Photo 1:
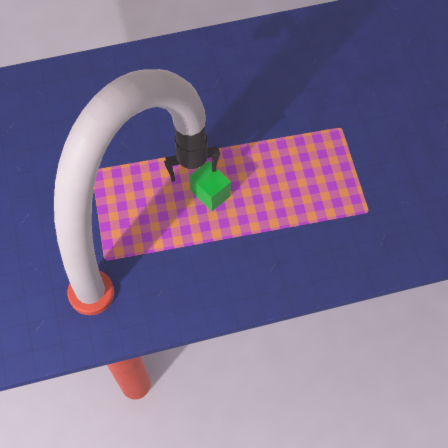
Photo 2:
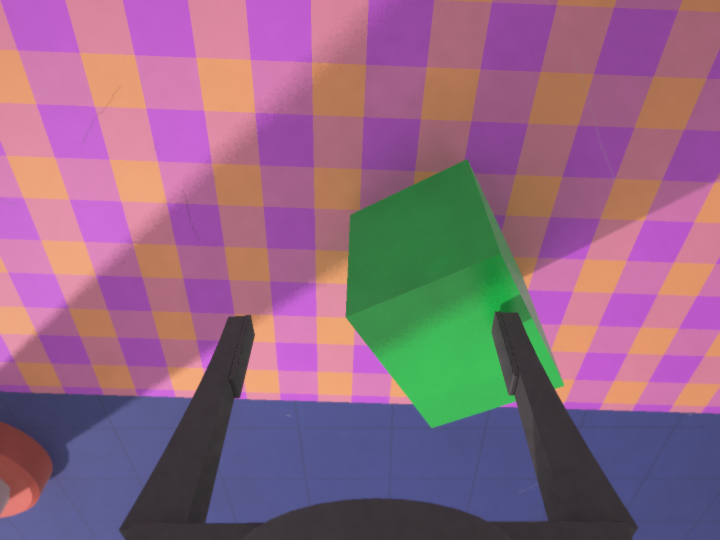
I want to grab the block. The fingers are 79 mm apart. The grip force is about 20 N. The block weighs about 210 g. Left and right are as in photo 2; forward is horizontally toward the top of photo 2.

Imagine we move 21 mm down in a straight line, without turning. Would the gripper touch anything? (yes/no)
yes
